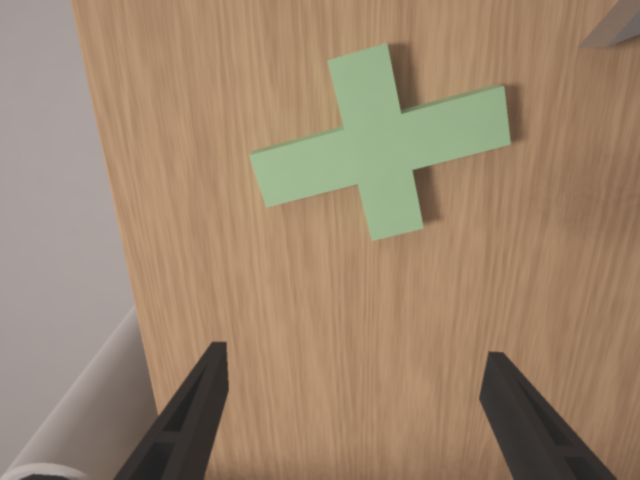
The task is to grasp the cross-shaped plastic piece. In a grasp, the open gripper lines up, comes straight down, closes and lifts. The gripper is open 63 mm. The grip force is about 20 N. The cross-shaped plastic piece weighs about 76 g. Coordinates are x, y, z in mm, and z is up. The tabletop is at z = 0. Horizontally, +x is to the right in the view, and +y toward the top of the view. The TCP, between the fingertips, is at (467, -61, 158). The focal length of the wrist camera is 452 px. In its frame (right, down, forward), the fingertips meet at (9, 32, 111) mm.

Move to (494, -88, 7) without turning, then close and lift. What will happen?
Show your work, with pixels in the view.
Open fingertips: (331, 238) and (440, 241)
Their height above the table: 7 mm
Way in: clear.
The fingers overlap it by 7 mm from their tips.
They meet a corner or a slope.
That's too steep for friction to hold.
Answer: It slips out as the fingers close.

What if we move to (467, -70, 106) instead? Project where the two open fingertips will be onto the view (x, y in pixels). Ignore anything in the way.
(258, 293) and (434, 299)

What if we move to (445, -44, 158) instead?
(130, 302) and (401, 311)

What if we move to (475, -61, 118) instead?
(276, 289) and (467, 296)
